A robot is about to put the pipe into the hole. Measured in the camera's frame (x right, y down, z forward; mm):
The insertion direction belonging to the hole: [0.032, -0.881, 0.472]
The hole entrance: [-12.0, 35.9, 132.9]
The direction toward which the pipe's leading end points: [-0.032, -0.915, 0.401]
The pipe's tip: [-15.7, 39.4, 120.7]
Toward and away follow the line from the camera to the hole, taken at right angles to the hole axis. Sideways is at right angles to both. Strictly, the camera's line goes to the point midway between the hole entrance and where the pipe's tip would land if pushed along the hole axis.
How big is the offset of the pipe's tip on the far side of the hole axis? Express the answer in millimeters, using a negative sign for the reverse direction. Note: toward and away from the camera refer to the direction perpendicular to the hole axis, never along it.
-8.6
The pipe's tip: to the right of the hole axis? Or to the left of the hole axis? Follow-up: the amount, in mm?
left, 4.4 mm
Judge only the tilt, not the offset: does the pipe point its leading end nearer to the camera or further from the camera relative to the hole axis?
nearer
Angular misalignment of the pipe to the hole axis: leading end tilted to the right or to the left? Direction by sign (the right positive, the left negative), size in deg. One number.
-4
